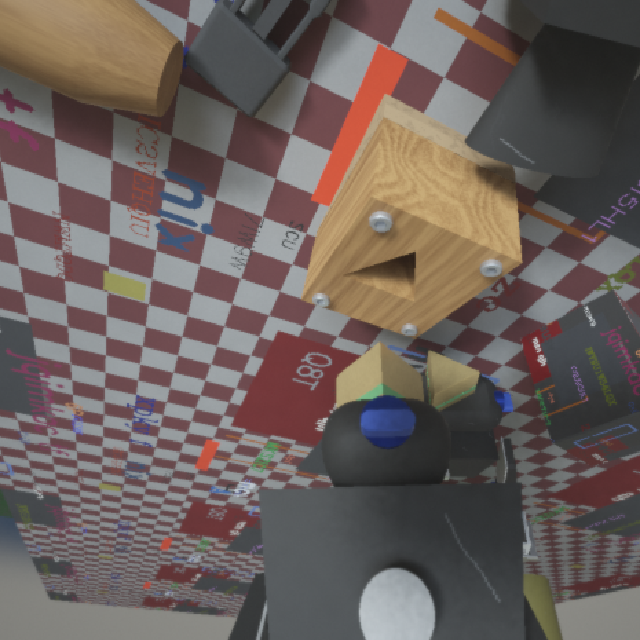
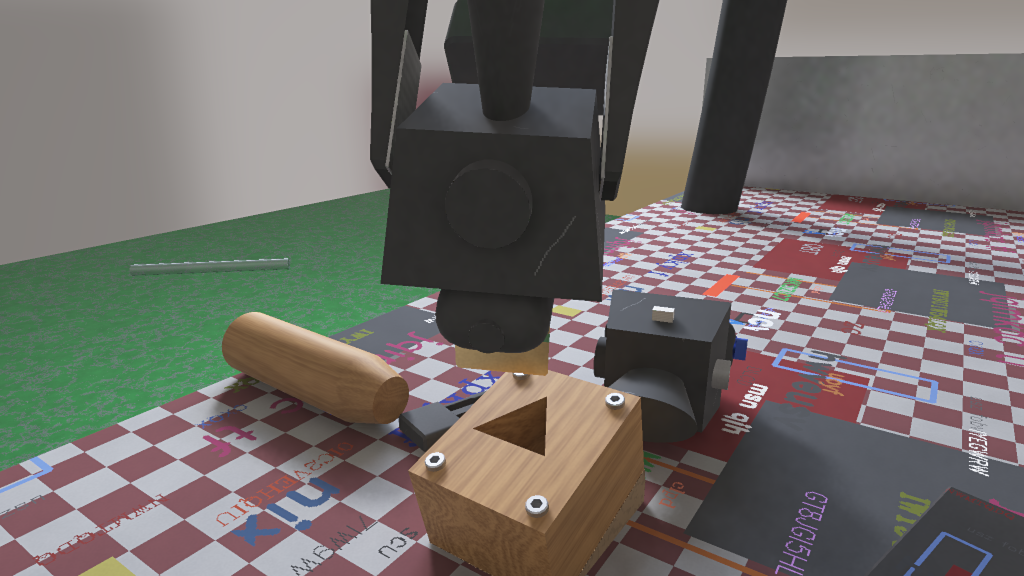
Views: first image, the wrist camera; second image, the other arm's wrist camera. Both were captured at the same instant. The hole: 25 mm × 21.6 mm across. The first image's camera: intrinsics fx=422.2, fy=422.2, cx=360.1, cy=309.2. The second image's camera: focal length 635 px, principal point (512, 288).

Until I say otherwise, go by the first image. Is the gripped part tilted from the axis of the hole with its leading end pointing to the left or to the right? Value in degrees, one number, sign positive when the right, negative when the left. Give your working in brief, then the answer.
Leading end at (379, 363)
50 mm back along its center line: (390, 589)
If it were straight, that would be at (353, 587)
The difference has a component of 36.1 px to the right
At about 4.92 px/mm, that's 36.1 / 4.92 = 7.3 mm
Its tail end leans asin(7.3 / 50) = 8° that way, so its leading end points to the left
=> -8
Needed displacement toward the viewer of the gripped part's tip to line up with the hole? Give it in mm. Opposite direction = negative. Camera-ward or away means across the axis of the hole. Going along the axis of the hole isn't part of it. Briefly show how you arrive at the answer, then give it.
The first image: leading end at (379, 363), hole at (390, 277)
The second image: leading end at (505, 356), hole at (521, 425)
Let g be the gap along the axis, d the offset away from the first image's camera, and s the offset to the right in the first image
s ≈ -0.4 mm
In the first image it looks 23.0 mm out along the axis: 0.81 g + 0.58 d = 23.0
In the second image it looks 18.4 mm out along the axis: 0.75 g - 0.64 d - 0.18 s = 18.4
Solving: g = 26.6 mm, d = 2.5 mm
=> 2.5
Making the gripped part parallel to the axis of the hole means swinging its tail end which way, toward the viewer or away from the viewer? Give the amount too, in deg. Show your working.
If it were straight, the gripped part would be seen about 66° from end-on
It's seen about 66° from end-on
Its tail end leans 66 - 66 = 0°
=> 0 degrees
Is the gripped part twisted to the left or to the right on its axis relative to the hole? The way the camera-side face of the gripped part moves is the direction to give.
left
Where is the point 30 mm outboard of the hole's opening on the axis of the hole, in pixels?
(379, 372)
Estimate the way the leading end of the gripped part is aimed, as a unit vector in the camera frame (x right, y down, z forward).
[-0.02, -0.85, 0.52]
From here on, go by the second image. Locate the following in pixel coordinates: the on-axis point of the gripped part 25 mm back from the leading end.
(505, 274)
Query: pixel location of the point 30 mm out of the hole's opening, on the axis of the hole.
(506, 340)
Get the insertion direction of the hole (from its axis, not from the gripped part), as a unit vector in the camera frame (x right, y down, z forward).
[0.14, 0.86, 0.49]
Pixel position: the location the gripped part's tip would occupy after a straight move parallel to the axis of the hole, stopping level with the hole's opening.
(518, 431)
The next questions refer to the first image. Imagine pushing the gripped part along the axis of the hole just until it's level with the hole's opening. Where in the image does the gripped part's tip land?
(388, 282)
